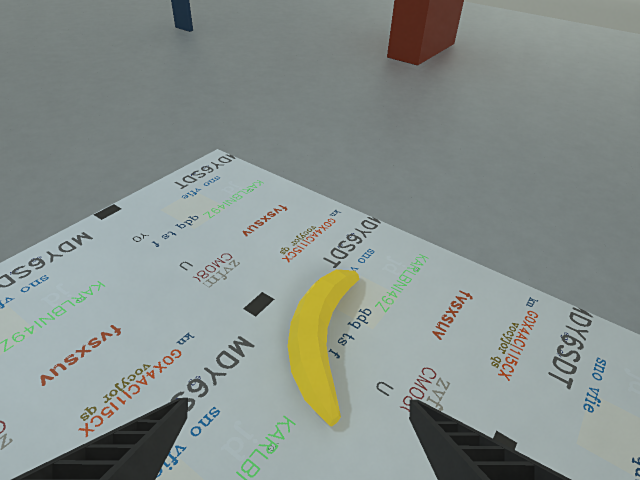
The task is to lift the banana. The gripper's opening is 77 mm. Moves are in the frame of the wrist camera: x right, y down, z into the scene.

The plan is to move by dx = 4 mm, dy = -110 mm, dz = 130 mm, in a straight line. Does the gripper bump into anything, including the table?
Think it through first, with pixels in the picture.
Path of the gripper's tip: (299, 408) to (315, 159)
Height above the table: 124 mm to 124 mm
Nothing is in the way.
Answer: No
